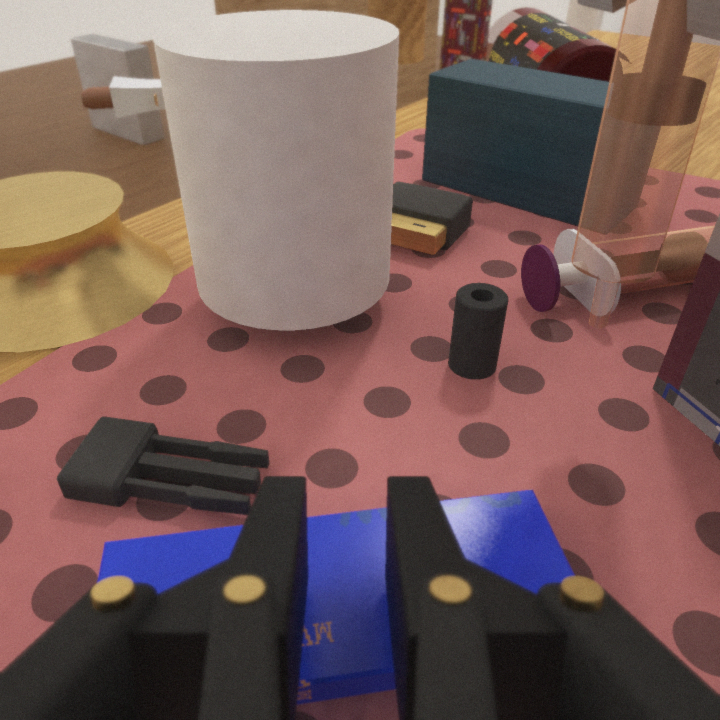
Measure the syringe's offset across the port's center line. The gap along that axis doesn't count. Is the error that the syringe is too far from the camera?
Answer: No
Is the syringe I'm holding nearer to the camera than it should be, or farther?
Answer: It's nearer than it should be.
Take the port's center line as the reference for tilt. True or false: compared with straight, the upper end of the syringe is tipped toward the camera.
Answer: False
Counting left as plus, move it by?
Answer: 27.0 mm
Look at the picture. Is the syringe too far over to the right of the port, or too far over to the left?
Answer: right
